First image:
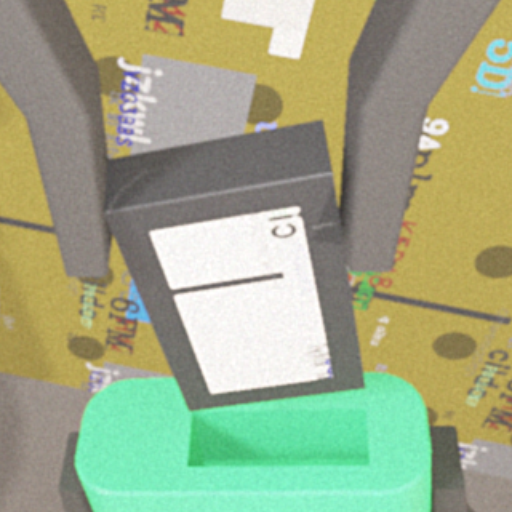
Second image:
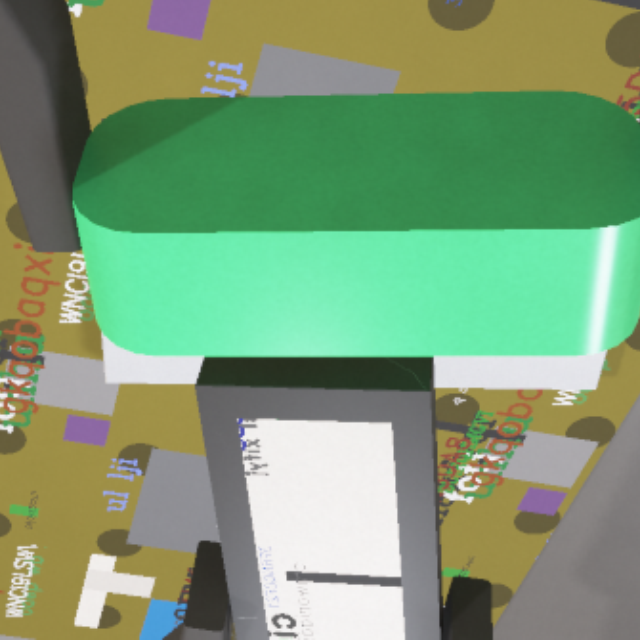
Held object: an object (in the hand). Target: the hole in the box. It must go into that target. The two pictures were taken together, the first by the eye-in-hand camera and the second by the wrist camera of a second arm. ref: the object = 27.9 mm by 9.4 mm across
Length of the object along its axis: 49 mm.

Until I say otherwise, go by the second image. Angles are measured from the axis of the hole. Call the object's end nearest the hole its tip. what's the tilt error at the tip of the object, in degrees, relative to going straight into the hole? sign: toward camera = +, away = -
-7.3°
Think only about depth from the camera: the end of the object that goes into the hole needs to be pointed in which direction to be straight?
Toward the camera
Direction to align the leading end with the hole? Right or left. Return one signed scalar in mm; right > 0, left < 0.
1
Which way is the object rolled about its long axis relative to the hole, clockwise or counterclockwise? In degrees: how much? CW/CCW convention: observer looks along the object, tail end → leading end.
5.2° counterclockwise
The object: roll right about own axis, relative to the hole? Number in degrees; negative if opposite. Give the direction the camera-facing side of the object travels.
-5.2
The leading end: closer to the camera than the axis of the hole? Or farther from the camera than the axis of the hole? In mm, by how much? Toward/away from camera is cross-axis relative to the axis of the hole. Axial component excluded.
2 mm farther
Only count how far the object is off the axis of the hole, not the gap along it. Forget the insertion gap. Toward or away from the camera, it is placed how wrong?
Too far away from the camera
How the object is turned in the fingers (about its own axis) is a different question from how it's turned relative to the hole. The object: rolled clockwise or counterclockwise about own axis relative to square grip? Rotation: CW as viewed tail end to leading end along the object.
Counterclockwise
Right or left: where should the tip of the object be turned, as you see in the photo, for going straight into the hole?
right
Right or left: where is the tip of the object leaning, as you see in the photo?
left
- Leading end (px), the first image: x=273, y=375
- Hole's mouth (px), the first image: x=276, y=437
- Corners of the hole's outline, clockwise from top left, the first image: x=191, y=412, x=366, y=408, x=369, y=465, x=186, y=466
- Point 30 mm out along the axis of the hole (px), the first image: x=257, y=318
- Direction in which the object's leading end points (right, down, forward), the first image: [0.25, 0.64, 0.73]
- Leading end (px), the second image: x=315, y=362
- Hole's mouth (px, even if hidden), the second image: x=316, y=291
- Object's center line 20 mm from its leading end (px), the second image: x=327, y=486
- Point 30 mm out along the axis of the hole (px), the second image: x=324, y=467
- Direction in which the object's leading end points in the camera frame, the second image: [-0.10, -0.87, -0.48]
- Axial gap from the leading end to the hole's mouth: 14 mm
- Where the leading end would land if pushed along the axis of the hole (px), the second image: x=310, y=278
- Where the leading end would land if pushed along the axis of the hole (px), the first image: x=281, y=426
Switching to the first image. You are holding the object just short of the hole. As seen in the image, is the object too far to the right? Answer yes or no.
Yes
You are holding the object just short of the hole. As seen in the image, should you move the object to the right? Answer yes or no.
No
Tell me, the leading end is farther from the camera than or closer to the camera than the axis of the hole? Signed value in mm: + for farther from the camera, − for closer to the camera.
2
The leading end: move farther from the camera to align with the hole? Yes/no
No
